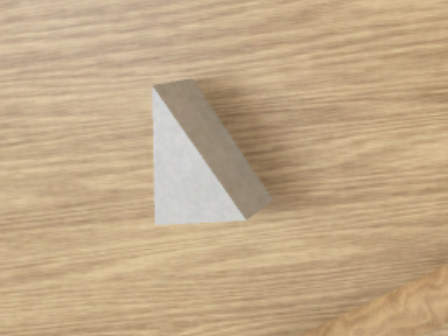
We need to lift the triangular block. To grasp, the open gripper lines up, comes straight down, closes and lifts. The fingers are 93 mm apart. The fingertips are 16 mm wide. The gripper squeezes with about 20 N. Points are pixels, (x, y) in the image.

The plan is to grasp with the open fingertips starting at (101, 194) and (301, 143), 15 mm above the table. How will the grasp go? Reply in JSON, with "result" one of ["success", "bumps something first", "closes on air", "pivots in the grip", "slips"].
{"result": "success"}
